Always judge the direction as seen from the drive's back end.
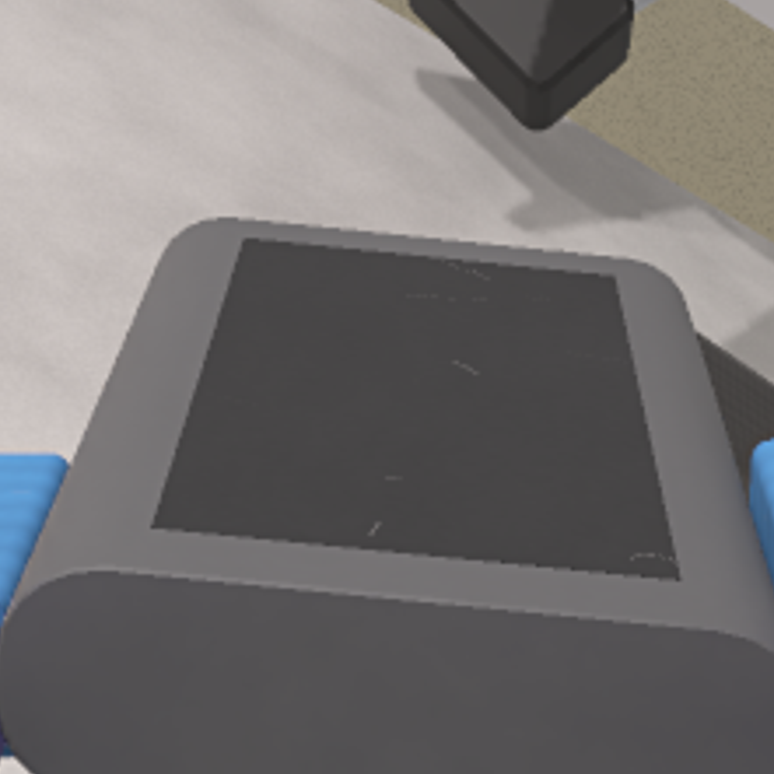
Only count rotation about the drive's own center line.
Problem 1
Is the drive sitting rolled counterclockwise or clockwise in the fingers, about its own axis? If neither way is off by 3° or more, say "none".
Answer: Clockwise
